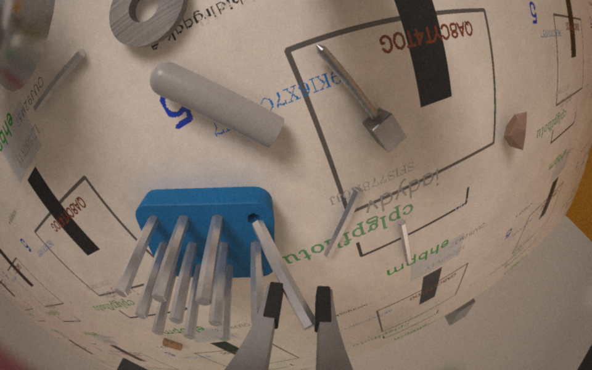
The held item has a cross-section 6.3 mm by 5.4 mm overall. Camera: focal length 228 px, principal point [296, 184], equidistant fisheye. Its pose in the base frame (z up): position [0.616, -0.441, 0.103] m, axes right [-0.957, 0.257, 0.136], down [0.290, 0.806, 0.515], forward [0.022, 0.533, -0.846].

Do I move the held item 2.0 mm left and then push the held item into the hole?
Not yet. Swing the held item's tail end 20° left and 9° to the near side, pivoting on its tip. Then make that move, and guide it straight in.
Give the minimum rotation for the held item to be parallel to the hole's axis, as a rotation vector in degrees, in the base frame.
[15, 15, 0]
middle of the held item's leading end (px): [257, 223]
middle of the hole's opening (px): [253, 218]
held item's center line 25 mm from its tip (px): [278, 265]
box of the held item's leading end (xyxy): [252, 219, 262, 227]
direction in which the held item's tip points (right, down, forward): [-0.44, -0.61, 0.66]
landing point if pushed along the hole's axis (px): [257, 218]
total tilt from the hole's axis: 21°
